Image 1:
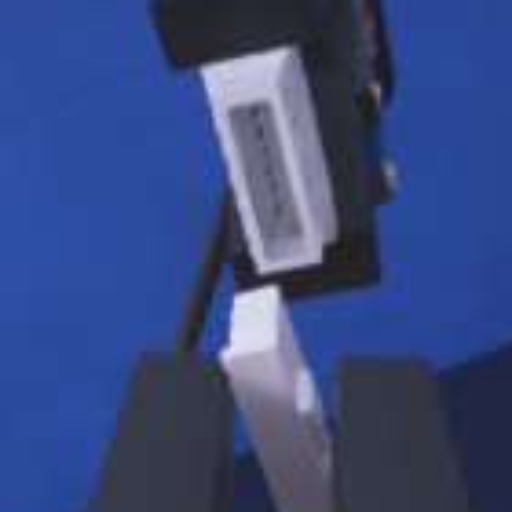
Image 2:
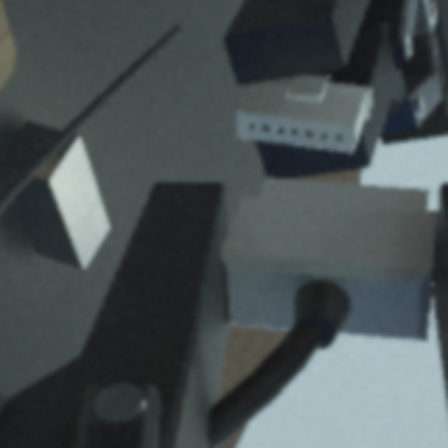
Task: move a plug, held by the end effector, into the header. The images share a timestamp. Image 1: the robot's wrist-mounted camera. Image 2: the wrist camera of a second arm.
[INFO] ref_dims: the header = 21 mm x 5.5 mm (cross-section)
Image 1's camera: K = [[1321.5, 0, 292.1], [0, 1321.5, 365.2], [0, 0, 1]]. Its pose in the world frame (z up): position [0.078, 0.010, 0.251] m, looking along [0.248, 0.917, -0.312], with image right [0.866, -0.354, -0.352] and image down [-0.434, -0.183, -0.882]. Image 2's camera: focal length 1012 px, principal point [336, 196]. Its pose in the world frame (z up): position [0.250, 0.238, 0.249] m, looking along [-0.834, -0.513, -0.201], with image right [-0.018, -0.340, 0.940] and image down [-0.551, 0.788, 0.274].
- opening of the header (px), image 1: [268, 183]
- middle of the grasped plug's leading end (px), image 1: [283, 368]
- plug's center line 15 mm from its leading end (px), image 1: [281, 441]
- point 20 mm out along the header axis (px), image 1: [263, 255]
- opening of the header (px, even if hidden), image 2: [347, 207]
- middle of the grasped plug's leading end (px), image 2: [294, 132]
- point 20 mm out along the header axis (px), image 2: [363, 145]
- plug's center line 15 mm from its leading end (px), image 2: [310, 95]
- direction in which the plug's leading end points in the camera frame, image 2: [-0.15, 0.50, -0.85]
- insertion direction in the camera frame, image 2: [-0.14, 0.49, -0.86]
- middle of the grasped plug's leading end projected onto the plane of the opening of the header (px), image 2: [266, 205]
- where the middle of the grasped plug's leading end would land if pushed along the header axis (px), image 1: [286, 270]
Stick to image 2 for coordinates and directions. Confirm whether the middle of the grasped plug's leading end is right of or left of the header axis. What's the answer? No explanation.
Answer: left
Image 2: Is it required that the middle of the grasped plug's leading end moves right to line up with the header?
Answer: yes
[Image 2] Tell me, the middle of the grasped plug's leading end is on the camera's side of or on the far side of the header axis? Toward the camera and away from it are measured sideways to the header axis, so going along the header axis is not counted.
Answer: far side
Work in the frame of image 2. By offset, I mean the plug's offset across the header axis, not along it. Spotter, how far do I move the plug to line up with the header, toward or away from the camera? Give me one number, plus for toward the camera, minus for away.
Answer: +3.9 mm
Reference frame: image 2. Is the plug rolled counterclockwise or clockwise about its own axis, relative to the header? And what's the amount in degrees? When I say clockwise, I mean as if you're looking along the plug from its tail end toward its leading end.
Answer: counterclockwise, 4°
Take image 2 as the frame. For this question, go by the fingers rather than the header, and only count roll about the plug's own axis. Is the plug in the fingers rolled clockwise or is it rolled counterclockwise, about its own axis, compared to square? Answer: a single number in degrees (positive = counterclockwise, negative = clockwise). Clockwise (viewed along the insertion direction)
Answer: 18
